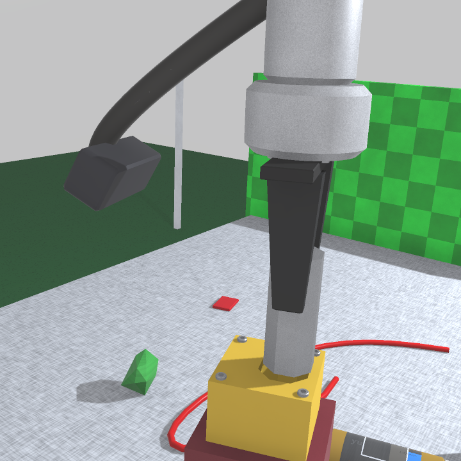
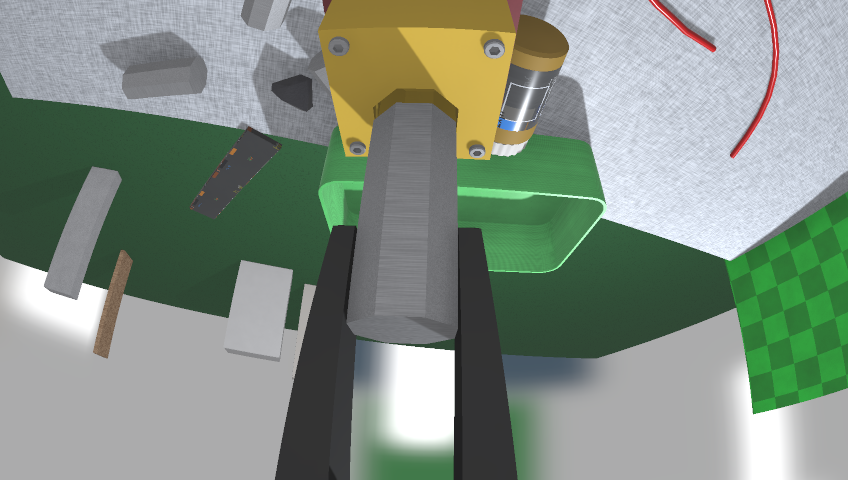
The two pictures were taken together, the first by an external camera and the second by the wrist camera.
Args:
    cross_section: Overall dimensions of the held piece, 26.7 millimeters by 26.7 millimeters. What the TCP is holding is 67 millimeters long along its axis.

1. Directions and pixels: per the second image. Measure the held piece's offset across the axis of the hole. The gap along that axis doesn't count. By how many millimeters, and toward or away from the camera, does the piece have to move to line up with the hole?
1.9 mm toward the camera.

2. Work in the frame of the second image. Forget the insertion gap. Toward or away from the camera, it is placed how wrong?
Too far away from the camera

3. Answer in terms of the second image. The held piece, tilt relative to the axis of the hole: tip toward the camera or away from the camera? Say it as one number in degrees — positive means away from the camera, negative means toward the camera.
0

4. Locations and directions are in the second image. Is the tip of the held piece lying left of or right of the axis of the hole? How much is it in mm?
0.0 mm
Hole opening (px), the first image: [284, 368]
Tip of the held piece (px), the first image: [288, 363]
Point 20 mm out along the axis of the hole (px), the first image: [287, 336]
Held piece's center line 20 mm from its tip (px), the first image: [291, 331]
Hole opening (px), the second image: [415, 120]
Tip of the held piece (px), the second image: [414, 132]
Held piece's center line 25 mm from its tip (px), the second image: [410, 193]
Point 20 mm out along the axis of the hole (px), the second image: [412, 166]
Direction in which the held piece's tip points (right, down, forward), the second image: [0.03, -0.88, 0.47]
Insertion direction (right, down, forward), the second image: [0.03, -0.88, 0.47]
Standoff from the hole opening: 3.9 mm
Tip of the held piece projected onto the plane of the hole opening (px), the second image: [415, 124]
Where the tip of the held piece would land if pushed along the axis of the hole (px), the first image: [287, 369]

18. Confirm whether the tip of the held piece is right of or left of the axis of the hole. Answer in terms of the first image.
Right

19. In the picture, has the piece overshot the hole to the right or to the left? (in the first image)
It has overshot to the right.
